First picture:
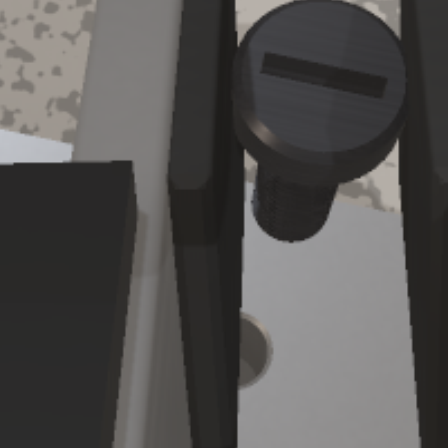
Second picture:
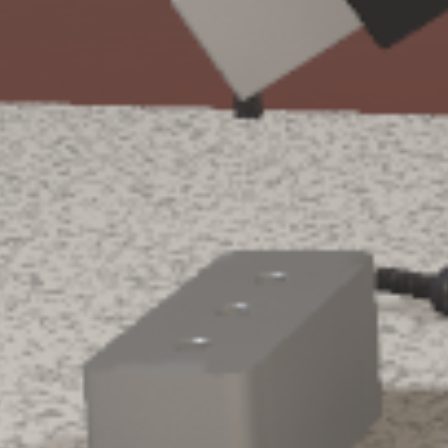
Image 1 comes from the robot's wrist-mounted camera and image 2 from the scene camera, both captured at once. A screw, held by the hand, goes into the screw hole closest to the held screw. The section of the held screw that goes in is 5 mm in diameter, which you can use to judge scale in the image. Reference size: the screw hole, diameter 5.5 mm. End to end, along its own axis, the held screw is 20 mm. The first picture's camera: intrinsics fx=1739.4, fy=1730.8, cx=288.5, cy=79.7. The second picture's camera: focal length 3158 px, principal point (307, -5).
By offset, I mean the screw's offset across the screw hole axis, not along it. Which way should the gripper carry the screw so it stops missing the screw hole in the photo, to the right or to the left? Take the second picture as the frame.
It should carry it to the right.
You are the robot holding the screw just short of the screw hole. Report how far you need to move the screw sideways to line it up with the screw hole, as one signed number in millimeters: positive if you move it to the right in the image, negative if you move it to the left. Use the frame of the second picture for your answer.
+2 mm
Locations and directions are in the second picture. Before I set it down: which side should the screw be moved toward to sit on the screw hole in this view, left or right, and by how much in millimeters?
Right, 2 millimeters
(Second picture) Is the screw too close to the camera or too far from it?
Too far
